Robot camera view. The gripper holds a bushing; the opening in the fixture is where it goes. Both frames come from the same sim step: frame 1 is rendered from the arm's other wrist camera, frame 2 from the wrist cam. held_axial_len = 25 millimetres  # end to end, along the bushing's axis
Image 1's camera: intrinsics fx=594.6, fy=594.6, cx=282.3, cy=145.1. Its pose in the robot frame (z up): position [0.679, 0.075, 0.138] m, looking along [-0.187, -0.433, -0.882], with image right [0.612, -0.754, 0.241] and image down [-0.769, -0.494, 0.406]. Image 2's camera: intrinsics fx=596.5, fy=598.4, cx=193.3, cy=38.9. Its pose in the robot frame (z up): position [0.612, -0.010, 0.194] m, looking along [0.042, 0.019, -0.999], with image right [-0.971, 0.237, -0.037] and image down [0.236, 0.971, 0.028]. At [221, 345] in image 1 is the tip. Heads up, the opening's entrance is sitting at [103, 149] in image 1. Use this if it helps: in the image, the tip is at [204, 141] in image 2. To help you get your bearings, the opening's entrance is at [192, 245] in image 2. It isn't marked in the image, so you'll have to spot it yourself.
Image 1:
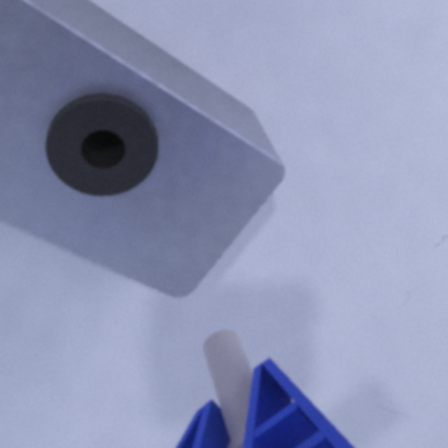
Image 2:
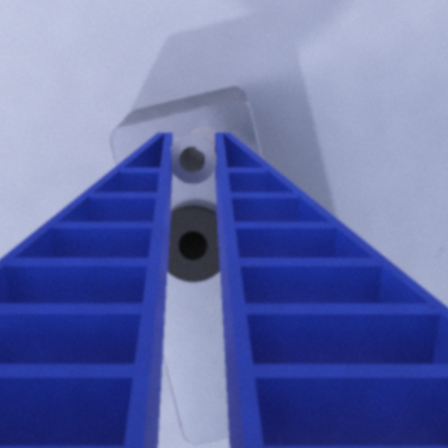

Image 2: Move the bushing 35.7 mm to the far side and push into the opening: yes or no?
No. Swing the bushing's tail end 5° right and 3° to the far side, pivoting on its tip. Then make that move, and guide it straight in.
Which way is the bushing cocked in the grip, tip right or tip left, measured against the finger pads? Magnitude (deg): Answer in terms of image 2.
7° right
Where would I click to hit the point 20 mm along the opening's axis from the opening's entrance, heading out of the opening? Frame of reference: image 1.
[100, 197]
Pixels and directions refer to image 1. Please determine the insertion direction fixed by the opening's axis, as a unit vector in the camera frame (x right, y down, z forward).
[-0.24, -0.41, 0.88]
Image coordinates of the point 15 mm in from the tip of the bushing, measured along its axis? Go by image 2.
[197, 151]
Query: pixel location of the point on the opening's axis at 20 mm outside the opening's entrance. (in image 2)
[189, 275]
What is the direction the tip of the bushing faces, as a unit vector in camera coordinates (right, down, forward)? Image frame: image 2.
[0.11, 0.02, 0.99]
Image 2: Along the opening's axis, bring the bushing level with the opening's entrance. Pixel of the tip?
[206, 122]
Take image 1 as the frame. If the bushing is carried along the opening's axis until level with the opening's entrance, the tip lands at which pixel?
[203, 262]
